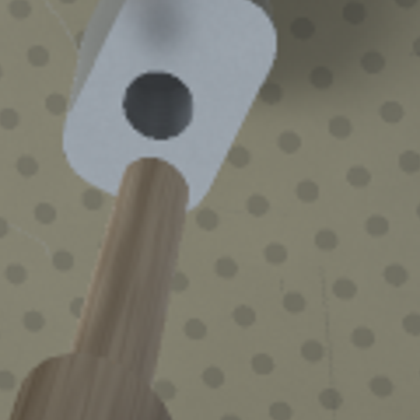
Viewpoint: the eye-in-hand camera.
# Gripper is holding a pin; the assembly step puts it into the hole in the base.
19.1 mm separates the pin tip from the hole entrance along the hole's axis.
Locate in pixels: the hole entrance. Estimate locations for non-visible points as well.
(158, 105)

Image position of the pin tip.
(155, 189)

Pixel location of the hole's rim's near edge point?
(159, 71)

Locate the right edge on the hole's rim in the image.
(194, 109)

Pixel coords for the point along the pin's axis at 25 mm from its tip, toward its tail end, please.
(106, 384)

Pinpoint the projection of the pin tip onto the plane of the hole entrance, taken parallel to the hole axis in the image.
(158, 96)

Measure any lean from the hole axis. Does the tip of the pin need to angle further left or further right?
Further left

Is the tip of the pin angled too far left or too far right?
Too far right

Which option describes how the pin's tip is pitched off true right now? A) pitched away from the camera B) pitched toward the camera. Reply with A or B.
B

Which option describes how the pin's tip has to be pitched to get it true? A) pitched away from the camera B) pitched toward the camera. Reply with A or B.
A

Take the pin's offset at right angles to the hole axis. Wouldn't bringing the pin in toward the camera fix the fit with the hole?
No

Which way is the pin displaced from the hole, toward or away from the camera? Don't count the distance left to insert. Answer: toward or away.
toward
